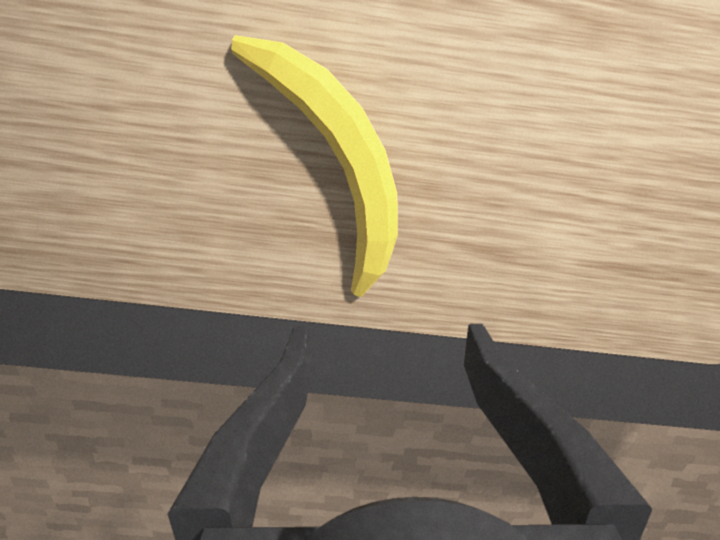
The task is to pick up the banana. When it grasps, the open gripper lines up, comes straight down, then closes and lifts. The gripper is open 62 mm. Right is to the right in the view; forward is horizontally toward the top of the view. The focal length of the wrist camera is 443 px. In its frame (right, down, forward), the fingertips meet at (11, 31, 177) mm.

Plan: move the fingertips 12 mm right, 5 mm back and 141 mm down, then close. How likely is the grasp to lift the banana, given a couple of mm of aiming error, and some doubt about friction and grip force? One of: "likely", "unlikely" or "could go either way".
could go either way
